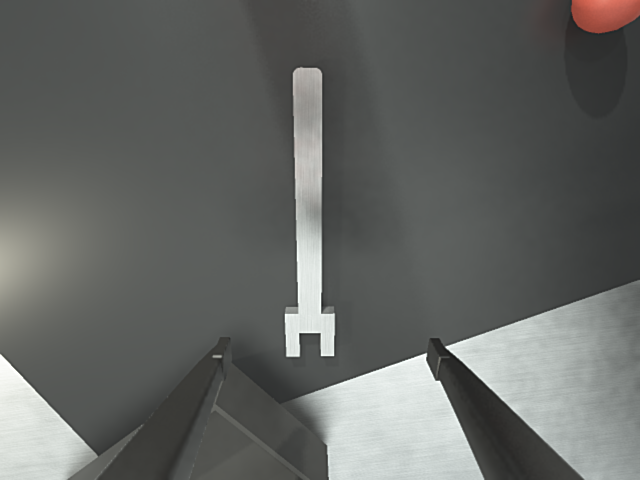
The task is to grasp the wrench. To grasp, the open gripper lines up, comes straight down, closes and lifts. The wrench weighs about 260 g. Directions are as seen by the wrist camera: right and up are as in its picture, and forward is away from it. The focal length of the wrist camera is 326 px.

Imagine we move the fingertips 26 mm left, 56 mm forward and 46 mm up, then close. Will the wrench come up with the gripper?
Yes.

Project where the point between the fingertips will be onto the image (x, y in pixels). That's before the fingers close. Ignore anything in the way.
(288, 251)

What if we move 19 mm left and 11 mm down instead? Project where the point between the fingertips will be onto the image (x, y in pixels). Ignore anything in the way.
(292, 370)

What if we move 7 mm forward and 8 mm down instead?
(329, 358)

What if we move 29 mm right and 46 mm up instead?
(388, 256)

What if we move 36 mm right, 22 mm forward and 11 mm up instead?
(393, 316)

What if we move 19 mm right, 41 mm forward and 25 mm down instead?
(357, 367)

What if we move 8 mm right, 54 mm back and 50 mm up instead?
(361, 251)

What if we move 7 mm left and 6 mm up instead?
(316, 336)
